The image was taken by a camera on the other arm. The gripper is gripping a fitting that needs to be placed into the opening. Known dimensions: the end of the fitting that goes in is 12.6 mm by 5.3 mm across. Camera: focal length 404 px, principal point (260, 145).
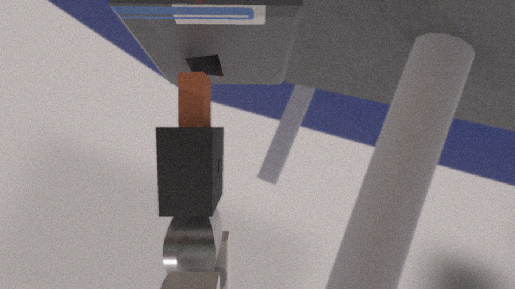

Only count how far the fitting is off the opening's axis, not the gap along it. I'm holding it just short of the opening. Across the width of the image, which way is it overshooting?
To the left.
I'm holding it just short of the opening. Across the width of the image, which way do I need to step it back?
To the right.
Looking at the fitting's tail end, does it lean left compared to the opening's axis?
no
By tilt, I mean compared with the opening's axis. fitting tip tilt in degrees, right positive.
-2
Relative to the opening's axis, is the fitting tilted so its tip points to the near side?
yes
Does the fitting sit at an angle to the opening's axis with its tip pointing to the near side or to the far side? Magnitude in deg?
near side, 9°
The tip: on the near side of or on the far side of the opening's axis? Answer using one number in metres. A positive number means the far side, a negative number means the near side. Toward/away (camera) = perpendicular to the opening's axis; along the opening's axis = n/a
-0.001
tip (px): (194, 75)
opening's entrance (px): (204, 66)
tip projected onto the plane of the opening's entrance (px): (194, 64)
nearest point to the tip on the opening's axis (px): (204, 76)
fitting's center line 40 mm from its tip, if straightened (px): (190, 273)
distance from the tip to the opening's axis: 0.002 m
